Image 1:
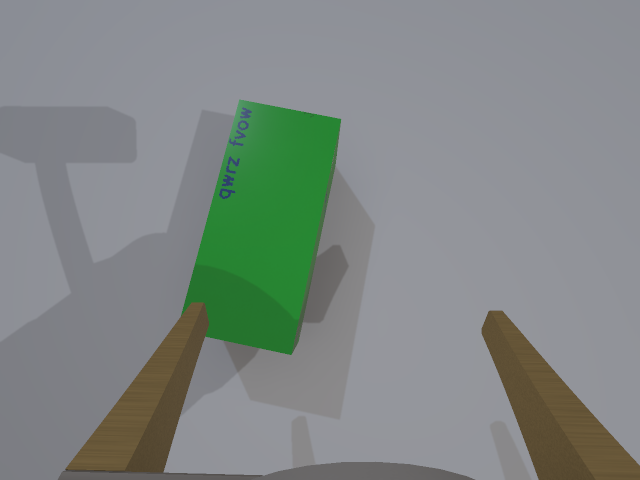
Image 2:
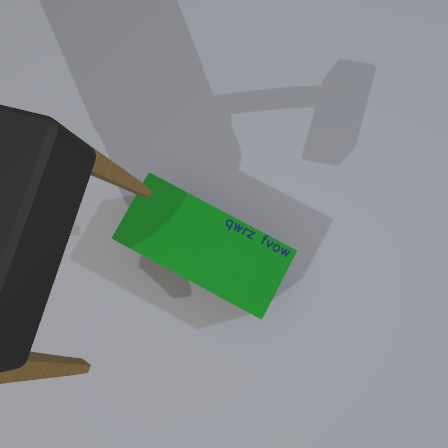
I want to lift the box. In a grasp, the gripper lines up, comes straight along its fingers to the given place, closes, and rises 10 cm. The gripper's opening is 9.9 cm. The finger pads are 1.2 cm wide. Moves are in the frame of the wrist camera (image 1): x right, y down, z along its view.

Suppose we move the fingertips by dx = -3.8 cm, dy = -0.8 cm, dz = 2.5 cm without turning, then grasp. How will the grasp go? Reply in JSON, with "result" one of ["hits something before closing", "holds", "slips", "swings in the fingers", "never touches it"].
{"result": "holds"}

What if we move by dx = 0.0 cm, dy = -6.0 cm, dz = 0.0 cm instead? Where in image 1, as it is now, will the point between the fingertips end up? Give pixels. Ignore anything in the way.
(345, 148)
